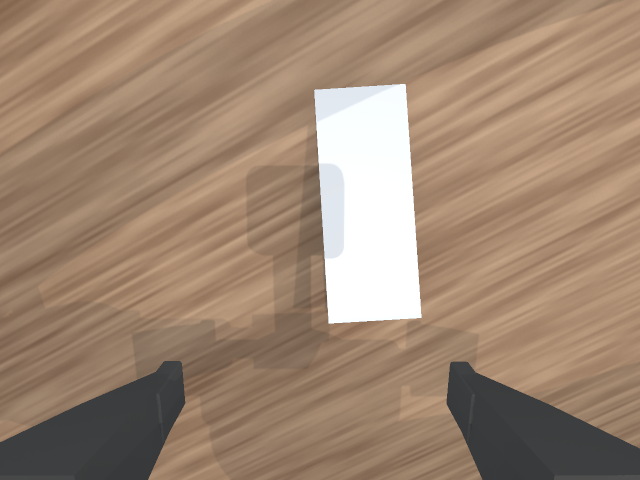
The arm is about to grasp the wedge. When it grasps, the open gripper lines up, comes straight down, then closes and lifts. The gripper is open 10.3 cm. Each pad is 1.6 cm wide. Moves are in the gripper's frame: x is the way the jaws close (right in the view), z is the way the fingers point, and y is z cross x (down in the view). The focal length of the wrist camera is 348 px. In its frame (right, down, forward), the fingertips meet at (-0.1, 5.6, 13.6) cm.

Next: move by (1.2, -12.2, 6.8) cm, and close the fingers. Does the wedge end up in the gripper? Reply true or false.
false

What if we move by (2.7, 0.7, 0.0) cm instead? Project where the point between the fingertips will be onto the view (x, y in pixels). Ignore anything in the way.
(384, 398)

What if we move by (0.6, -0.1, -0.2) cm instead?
(332, 383)
